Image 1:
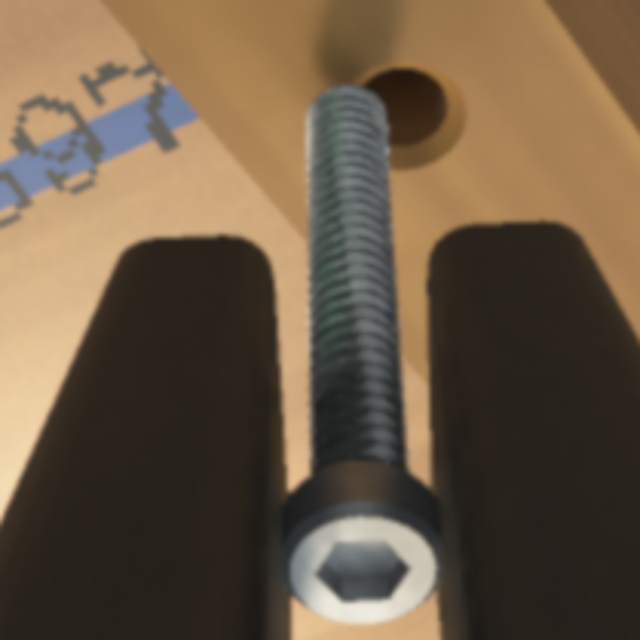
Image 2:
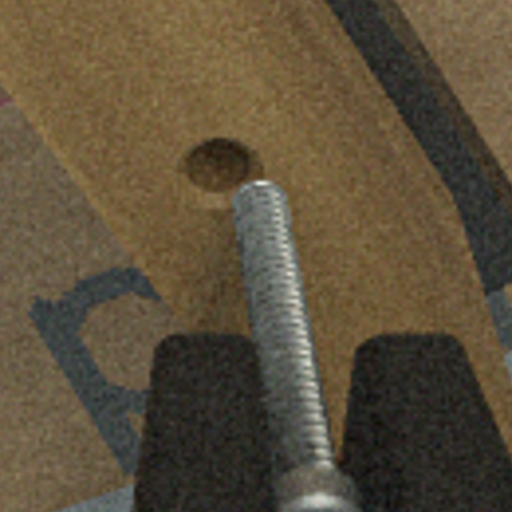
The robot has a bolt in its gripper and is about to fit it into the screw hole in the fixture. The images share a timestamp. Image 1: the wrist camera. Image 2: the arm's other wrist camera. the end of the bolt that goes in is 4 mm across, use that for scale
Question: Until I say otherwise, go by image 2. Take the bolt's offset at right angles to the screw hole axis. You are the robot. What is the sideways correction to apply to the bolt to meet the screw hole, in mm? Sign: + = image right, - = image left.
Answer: -2.5 mm
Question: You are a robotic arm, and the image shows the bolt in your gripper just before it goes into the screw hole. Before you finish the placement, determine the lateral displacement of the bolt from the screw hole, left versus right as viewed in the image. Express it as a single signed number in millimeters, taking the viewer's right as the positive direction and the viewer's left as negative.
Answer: +2.5 mm
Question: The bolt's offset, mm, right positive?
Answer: 2.5 mm
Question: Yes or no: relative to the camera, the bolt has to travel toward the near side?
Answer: Yes
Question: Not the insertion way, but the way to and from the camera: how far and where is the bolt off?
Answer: 1.6 mm too far from the camera
